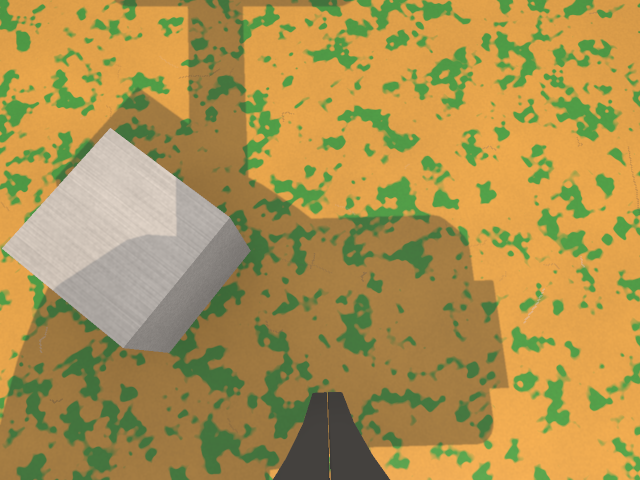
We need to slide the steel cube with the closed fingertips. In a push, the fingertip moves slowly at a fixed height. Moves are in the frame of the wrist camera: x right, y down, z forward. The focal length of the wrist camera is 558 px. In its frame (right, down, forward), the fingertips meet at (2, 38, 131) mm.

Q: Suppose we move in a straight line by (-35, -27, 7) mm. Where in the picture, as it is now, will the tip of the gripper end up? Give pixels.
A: (185, 284)

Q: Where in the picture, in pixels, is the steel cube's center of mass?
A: (142, 249)

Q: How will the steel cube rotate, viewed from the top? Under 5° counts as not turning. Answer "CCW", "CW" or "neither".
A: neither

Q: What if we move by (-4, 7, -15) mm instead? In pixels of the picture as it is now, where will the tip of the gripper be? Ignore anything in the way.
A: (310, 454)
